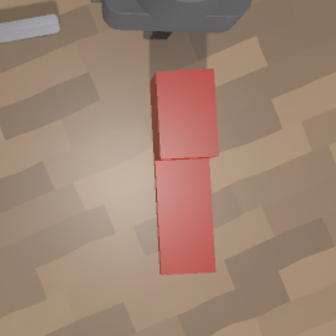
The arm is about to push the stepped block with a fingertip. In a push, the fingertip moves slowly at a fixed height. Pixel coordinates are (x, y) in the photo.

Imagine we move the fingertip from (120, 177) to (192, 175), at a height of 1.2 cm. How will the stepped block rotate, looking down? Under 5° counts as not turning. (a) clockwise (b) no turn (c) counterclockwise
c
